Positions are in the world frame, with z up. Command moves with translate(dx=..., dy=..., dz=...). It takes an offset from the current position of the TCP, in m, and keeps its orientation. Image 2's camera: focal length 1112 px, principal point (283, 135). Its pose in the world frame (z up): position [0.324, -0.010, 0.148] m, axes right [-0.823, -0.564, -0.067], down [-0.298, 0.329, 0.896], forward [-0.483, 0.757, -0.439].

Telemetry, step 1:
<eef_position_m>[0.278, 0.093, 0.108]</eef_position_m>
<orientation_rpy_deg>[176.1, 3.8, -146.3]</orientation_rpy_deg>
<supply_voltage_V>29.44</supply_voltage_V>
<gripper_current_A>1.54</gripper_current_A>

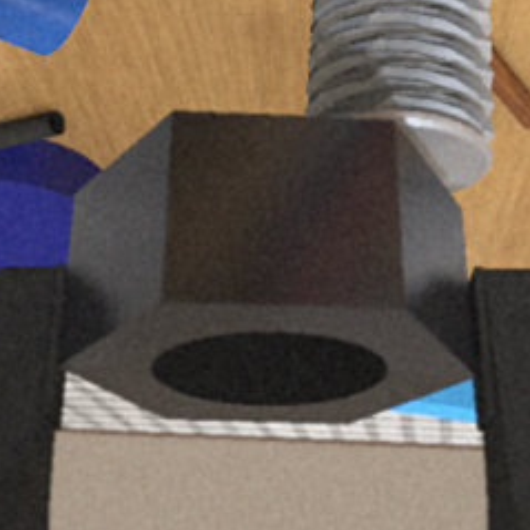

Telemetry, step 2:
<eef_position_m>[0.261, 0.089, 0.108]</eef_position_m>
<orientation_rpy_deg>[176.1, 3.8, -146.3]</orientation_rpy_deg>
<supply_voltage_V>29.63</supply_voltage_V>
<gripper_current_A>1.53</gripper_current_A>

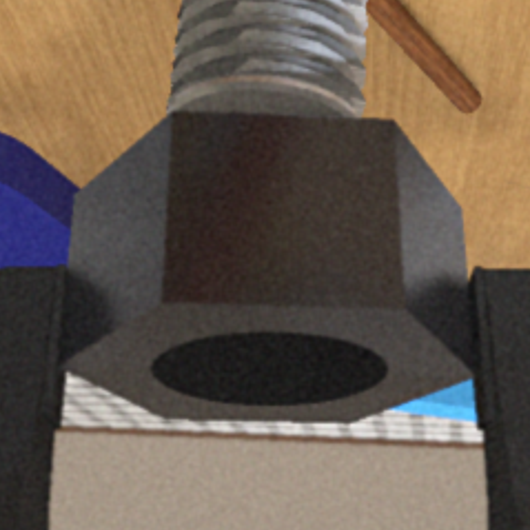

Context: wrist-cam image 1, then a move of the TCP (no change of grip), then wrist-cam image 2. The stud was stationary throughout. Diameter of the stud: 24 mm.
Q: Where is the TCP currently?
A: [0.261, 0.089, 0.108]
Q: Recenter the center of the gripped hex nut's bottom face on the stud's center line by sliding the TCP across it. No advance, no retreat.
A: translate(dx=0.001, dy=0.000, dz=0.000)
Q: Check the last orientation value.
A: [176.1, 3.8, -146.3]
